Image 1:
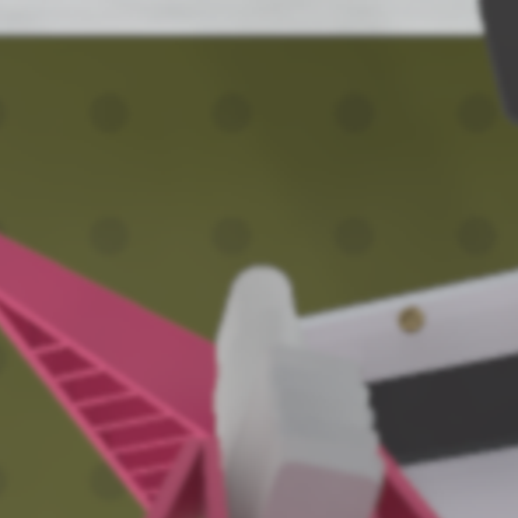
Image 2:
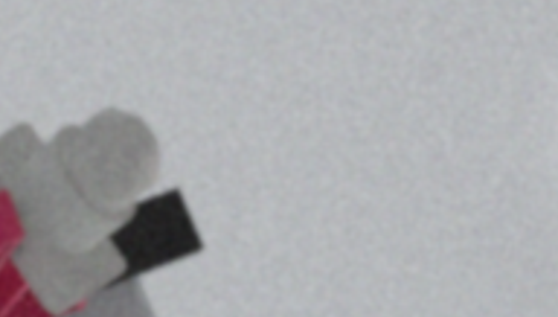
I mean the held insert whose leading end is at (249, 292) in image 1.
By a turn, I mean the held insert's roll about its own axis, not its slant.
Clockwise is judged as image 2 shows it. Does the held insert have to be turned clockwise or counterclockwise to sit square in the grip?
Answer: Clockwise
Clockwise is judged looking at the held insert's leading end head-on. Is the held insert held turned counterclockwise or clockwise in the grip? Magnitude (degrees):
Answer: Counterclockwise, 13°
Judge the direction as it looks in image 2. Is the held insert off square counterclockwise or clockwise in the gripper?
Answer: Counterclockwise
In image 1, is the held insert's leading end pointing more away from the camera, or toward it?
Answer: Away
